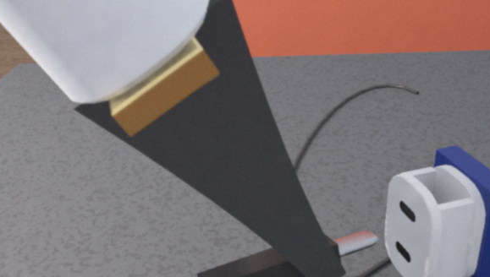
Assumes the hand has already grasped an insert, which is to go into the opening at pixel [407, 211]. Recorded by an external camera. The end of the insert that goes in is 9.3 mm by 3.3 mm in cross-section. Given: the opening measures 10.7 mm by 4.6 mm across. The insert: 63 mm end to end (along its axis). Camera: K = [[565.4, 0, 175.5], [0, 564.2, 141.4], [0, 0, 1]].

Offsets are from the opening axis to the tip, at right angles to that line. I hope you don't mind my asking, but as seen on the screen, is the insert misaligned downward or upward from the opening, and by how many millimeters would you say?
Downward, 6 mm
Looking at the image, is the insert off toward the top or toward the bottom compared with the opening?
It's off toward the bottom of the image.
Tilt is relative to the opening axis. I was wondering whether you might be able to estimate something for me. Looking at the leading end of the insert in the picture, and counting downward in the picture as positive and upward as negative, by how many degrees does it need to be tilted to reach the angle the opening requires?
+6°
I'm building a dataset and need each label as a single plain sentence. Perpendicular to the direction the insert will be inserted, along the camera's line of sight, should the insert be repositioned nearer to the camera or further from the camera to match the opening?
It should be repositioned further from the camera.
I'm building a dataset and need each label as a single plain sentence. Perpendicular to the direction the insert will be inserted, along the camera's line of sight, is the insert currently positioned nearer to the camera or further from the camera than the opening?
It is positioned nearer to the camera.
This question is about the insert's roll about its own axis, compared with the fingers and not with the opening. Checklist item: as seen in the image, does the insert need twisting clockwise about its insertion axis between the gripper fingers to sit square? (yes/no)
Yes
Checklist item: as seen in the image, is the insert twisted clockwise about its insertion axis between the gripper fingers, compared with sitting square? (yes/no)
No
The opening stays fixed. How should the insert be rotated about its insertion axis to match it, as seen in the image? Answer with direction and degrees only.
clockwise 15 degrees
